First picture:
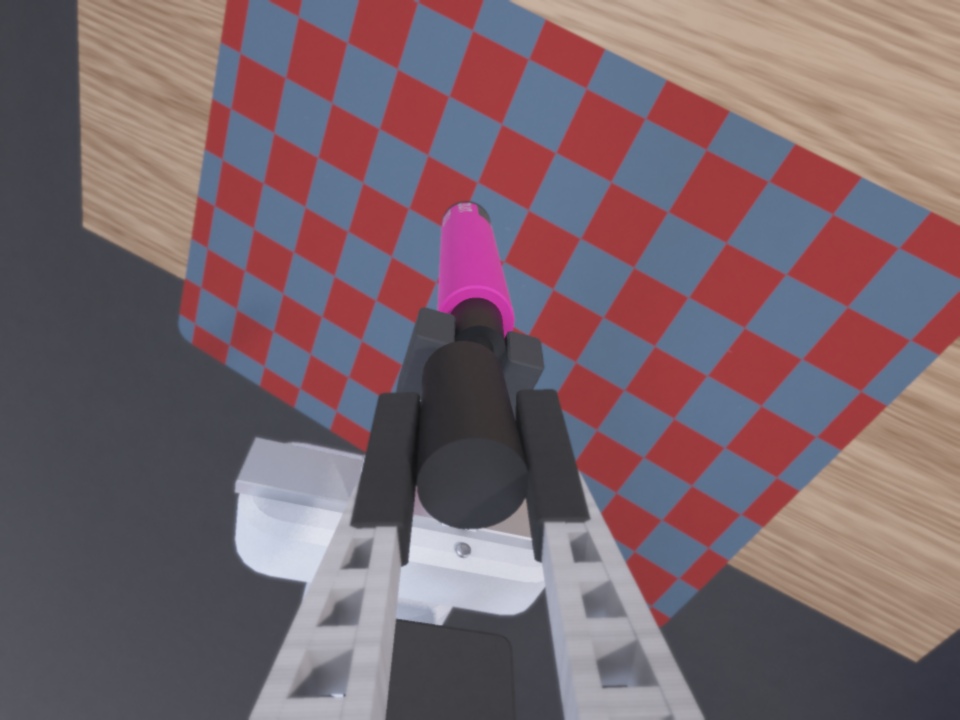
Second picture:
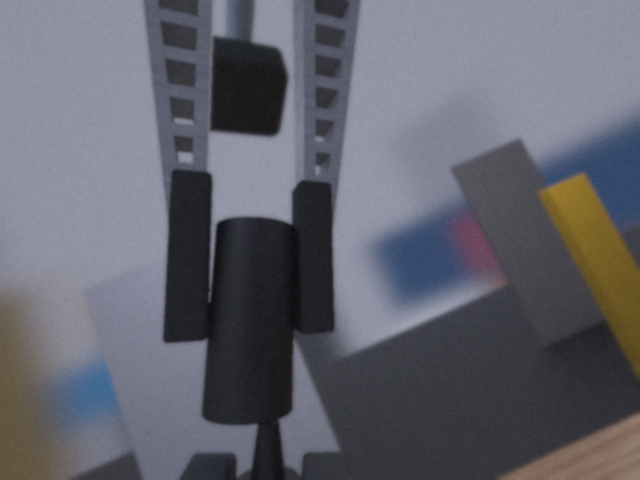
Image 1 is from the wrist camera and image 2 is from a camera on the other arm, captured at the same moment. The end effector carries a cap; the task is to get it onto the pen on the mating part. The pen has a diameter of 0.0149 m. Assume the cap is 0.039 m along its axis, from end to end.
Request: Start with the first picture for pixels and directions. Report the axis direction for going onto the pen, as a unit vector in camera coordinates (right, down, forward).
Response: [-0.05, -0.48, 0.88]
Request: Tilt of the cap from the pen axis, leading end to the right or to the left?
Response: left
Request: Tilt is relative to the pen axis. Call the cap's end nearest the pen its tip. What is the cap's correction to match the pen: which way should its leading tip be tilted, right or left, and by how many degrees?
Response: Right, 2 degrees
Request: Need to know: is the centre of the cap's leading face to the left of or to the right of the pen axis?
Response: left
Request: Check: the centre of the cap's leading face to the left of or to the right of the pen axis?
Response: left
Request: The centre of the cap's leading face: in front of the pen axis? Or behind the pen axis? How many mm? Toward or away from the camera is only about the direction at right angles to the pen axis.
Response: 0.2 mm in front
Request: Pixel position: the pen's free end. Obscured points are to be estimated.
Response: (480, 372)
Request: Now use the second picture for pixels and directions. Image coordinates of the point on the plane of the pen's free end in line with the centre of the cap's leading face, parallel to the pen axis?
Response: (248, 424)
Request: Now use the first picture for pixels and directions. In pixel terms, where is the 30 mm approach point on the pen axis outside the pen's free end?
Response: (488, 452)
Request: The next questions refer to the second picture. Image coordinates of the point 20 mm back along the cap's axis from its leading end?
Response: (252, 311)
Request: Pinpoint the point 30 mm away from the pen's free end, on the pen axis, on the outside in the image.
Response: (270, 277)
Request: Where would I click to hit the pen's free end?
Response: (268, 422)
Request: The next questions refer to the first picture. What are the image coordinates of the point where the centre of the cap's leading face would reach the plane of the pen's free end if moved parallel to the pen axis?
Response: (462, 372)
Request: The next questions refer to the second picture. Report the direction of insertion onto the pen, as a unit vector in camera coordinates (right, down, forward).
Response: [0.01, 0.98, -0.18]
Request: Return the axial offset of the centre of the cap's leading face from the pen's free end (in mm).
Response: 2.5
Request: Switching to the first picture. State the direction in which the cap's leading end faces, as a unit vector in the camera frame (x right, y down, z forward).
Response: [-0.07, -0.43, 0.90]
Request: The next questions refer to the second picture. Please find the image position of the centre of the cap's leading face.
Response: (248, 411)
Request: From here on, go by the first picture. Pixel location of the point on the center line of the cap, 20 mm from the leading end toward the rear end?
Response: (467, 424)
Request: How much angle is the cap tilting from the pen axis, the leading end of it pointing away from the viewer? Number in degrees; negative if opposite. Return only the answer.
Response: 3
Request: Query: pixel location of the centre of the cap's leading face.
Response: (462, 377)
